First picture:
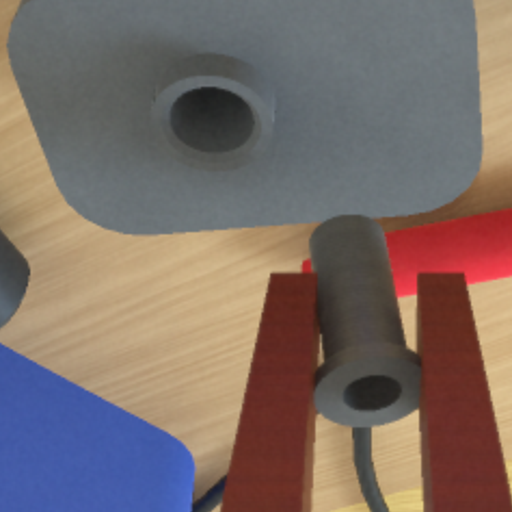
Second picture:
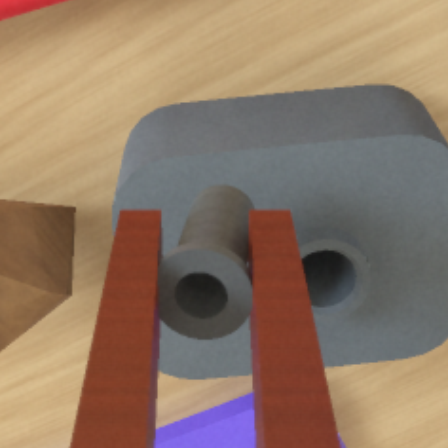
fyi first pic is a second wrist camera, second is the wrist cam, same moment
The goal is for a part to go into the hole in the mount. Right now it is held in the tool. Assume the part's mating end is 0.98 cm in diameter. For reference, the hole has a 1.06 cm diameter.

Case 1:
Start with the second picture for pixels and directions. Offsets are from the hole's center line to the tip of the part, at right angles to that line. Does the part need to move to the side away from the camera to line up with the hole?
Yes
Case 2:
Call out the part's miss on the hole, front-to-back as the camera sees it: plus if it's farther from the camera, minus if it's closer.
-17.0 mm
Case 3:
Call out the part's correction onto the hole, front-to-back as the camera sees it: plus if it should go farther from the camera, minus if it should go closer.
+17.0 mm
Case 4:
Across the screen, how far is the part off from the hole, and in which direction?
14.1 mm to the left
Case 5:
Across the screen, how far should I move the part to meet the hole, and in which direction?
14.1 mm to the right
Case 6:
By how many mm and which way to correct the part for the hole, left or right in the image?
14.1 mm right
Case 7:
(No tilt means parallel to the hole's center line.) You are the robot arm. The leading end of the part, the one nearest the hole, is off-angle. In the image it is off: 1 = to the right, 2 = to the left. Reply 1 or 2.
1
